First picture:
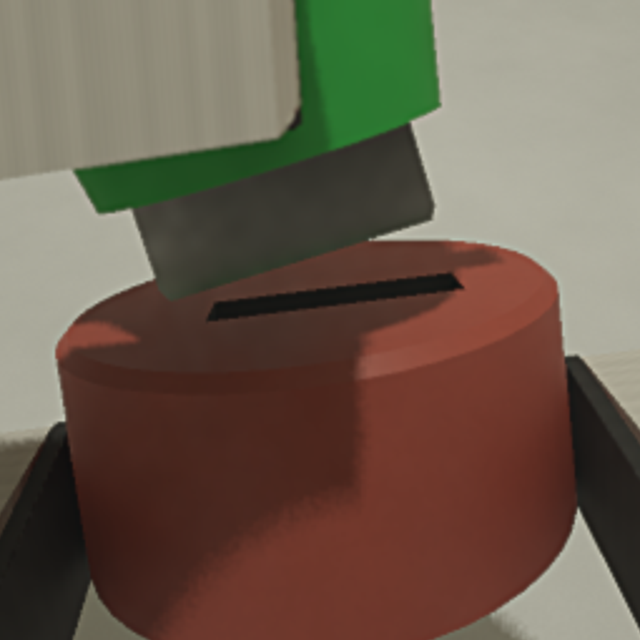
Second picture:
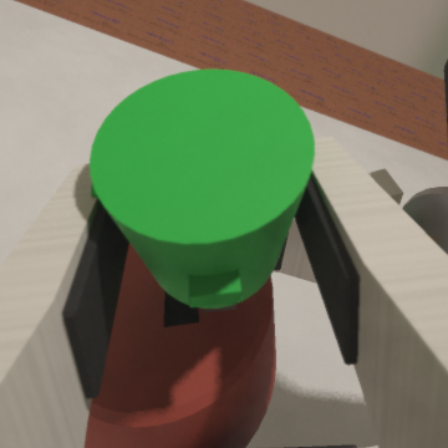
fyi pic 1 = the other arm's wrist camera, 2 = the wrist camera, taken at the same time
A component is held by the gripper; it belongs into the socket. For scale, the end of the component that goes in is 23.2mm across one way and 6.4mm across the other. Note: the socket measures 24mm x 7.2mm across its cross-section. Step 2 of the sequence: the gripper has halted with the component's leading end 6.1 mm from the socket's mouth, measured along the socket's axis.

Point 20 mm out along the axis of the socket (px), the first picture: (310, 87)
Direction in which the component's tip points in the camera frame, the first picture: [0.29, 0.95, 0.12]
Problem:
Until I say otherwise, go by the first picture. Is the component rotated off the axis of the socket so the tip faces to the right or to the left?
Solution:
Right
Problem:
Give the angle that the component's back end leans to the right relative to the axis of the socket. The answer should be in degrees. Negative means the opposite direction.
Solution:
-11
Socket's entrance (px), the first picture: (335, 295)
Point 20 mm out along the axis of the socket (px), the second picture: (170, 202)
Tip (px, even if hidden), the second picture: (215, 255)
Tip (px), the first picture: (302, 253)
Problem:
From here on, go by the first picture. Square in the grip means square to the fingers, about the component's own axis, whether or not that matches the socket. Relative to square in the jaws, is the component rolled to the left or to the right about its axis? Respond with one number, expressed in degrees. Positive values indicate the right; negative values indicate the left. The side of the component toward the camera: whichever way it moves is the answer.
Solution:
0
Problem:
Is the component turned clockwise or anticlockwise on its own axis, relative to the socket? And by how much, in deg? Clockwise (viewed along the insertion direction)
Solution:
1 degree clockwise
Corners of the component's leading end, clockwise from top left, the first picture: (184, 283), (422, 209), (432, 220), (170, 301)
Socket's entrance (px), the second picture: (181, 272)
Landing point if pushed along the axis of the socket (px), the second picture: (218, 276)
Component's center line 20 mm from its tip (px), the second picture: (209, 195)
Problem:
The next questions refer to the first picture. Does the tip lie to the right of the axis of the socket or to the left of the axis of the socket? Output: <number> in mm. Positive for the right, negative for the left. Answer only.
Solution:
-2.4
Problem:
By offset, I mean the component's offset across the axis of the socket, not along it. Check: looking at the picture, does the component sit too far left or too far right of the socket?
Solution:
Too far left
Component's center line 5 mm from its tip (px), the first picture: (284, 197)
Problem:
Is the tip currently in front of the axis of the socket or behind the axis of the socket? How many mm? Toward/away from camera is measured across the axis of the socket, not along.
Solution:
8.2 mm in front
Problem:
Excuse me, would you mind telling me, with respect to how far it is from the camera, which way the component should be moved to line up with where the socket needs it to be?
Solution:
Farther from the camera
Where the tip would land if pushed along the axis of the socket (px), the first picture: (311, 323)
